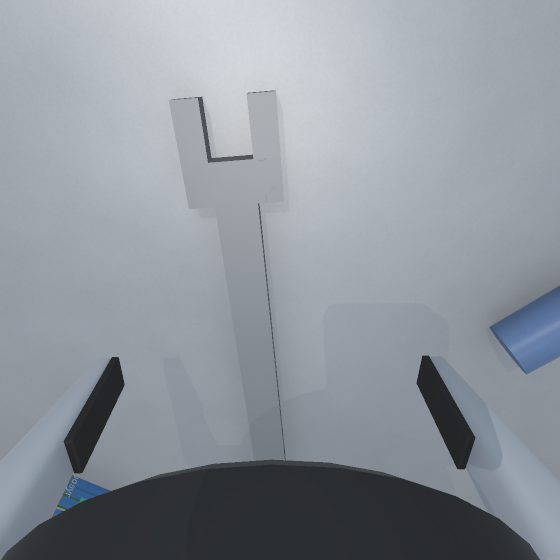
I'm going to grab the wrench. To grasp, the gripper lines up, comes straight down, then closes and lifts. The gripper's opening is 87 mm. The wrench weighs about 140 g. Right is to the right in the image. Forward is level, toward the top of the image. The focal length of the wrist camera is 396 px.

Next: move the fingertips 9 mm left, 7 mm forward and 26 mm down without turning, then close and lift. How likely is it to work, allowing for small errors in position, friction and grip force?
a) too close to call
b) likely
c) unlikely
a
